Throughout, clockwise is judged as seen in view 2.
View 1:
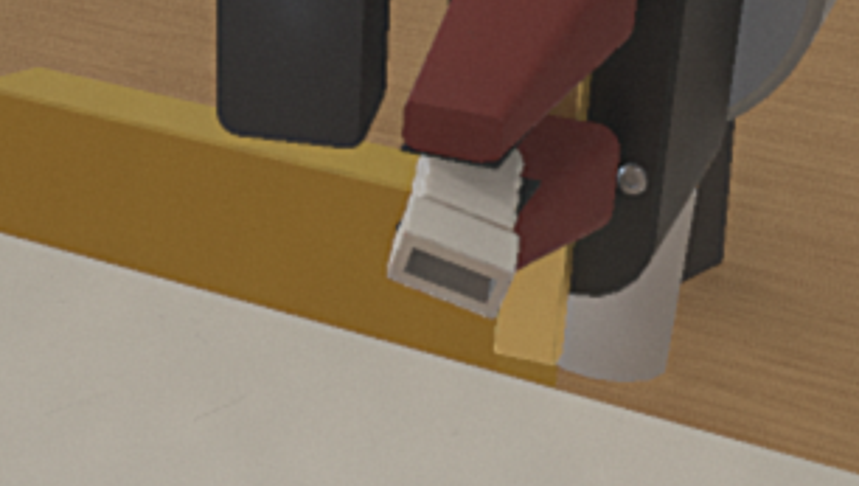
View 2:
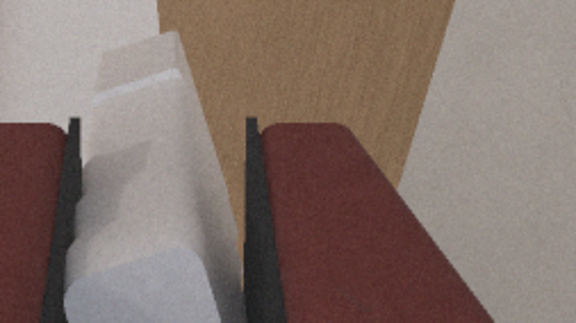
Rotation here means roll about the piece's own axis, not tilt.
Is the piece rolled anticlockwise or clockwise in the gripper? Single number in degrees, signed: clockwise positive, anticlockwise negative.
-17.6
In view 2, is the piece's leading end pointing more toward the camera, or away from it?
away
